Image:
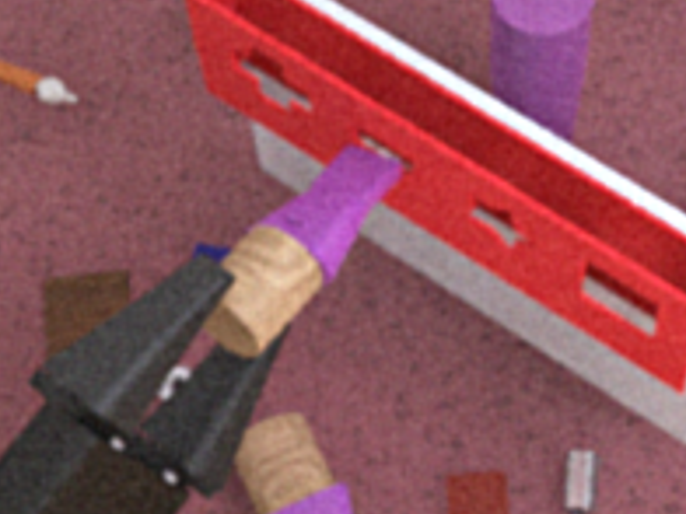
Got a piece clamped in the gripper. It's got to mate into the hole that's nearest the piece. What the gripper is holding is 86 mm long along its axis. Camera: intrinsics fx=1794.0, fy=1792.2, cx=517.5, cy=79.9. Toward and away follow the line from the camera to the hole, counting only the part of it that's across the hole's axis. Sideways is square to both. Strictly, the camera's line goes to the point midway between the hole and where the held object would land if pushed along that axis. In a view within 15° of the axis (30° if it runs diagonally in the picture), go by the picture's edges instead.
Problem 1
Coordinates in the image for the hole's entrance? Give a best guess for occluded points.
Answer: x=380, y=150
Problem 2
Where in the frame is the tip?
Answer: x=377, y=161
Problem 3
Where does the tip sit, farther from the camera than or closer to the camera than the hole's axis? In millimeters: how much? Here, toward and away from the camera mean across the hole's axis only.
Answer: Hard to tell from this view: somewhere between 6 mm closer and 8 mm farther. I'd look again from closer, or from another side.
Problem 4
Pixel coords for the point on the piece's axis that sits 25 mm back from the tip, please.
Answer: x=335, y=206
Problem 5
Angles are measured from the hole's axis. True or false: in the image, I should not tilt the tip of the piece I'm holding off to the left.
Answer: False
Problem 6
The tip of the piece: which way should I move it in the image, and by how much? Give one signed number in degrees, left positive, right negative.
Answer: 3°
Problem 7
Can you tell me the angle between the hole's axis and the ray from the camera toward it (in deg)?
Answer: 68
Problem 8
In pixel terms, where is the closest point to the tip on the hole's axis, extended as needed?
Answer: x=377, y=154
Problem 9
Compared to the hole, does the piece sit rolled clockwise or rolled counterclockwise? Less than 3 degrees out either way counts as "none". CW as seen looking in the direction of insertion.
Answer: Counterclockwise
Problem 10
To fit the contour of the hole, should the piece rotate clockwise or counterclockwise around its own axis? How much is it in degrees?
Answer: 24 degrees clockwise
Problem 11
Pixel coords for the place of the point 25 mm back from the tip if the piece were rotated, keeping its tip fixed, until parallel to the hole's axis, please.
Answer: x=335, y=211
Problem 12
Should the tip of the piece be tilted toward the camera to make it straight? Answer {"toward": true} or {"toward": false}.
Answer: {"toward": true}
